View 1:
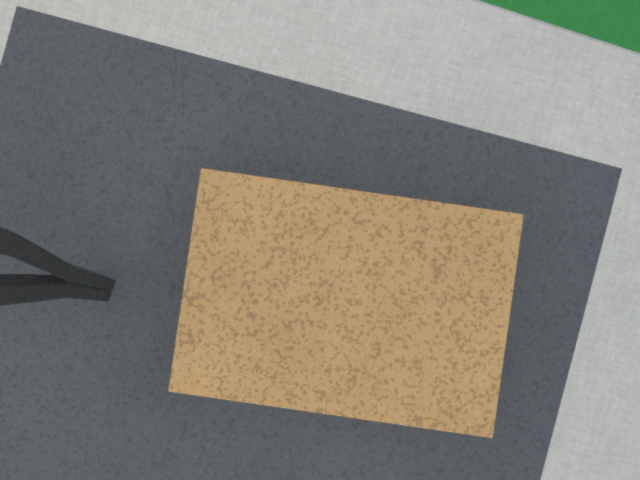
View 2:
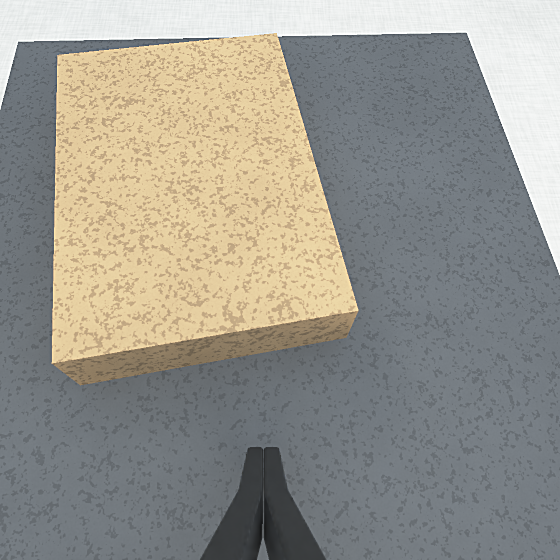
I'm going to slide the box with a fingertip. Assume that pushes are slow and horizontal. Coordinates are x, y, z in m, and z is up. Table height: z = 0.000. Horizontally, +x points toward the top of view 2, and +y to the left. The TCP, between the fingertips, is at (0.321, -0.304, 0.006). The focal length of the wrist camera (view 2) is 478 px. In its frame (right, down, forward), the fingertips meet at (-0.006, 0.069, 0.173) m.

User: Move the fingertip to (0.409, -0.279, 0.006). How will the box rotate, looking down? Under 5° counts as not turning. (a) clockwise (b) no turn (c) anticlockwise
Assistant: b
